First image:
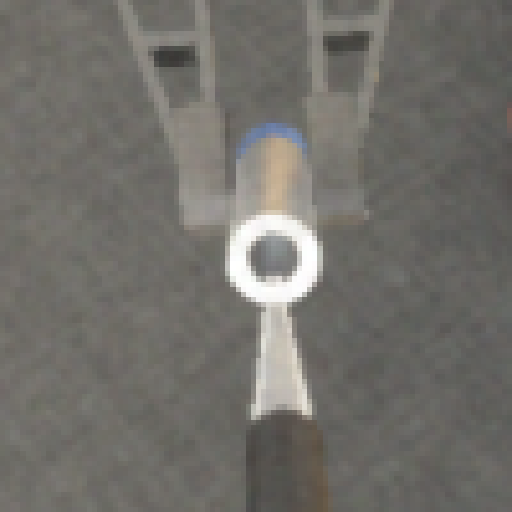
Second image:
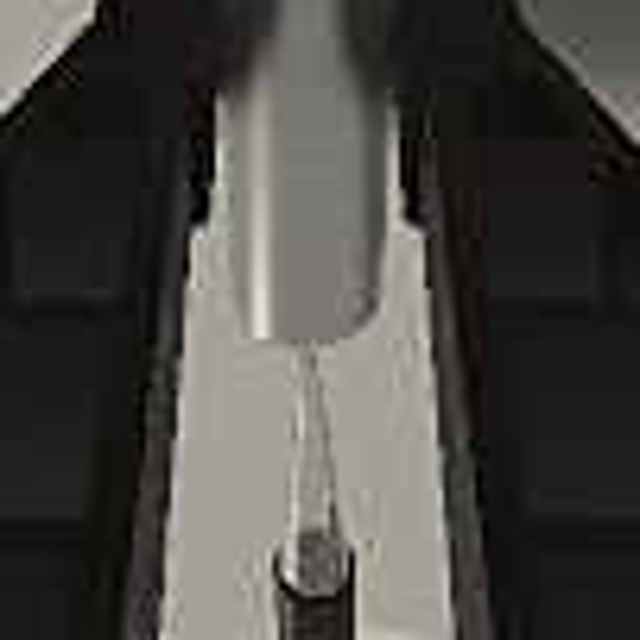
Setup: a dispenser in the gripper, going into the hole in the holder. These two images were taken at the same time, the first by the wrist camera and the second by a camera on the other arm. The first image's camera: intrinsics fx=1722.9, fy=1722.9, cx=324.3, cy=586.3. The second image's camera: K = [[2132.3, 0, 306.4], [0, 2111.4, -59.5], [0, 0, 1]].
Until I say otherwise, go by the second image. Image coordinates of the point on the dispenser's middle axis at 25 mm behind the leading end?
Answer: (311, 480)
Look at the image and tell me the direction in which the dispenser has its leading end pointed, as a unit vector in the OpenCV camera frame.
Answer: [-0.02, -0.60, -0.80]
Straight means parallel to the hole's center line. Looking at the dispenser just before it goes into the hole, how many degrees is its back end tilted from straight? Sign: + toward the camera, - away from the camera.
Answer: -4°
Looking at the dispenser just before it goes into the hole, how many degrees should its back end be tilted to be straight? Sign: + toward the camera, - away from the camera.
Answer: +4°
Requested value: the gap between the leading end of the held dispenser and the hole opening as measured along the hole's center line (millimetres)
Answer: 10.6
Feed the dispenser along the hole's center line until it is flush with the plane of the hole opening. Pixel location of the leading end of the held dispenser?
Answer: (307, 286)
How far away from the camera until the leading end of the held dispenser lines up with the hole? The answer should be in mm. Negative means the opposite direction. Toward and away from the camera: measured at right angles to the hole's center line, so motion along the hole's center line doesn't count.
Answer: 0.4
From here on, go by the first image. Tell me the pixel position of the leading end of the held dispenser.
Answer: (273, 280)
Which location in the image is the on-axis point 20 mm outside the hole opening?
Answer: (273, 306)
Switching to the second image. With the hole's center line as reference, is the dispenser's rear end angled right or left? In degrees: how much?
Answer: 1 deg right
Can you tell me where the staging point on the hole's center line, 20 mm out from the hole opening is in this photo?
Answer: (306, 409)
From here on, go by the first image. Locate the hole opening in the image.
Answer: (273, 259)
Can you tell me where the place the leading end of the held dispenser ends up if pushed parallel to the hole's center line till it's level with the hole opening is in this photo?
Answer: (273, 256)
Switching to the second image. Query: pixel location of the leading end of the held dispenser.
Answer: (307, 356)
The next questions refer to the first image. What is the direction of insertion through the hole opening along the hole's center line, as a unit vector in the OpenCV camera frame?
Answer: [-0.03, -0.45, 0.89]
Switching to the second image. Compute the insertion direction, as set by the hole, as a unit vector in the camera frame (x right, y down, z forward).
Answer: [0.00, -0.65, -0.76]
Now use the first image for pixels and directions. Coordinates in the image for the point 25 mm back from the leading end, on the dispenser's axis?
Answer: (278, 359)
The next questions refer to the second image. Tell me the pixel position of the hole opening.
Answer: (306, 282)
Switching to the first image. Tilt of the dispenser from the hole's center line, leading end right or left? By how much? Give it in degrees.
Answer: 1 deg left
